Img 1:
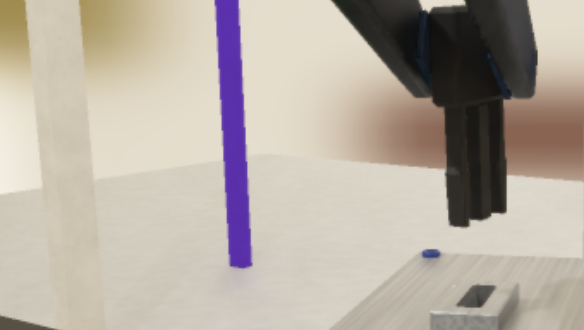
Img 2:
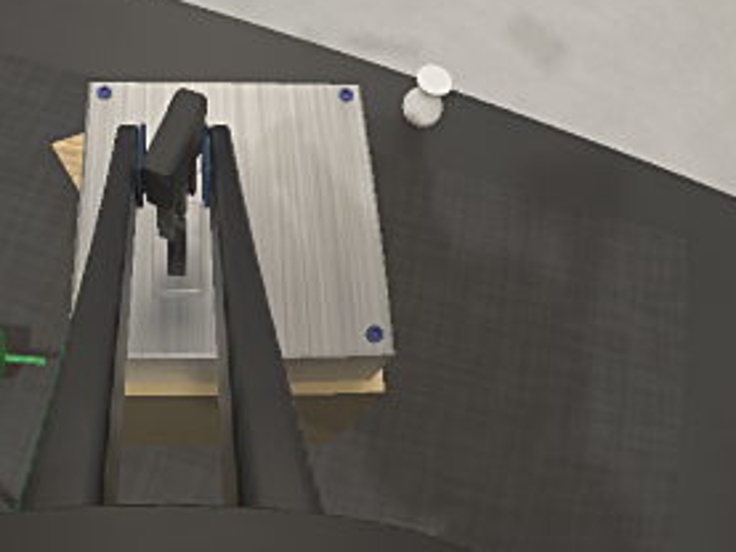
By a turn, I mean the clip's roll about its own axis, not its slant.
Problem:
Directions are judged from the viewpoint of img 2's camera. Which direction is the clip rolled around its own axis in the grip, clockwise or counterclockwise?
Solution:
clockwise

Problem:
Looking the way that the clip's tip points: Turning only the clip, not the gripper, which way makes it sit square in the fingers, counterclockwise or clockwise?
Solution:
counterclockwise

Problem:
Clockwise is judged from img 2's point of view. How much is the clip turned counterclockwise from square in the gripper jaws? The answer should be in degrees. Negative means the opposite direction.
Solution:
-22
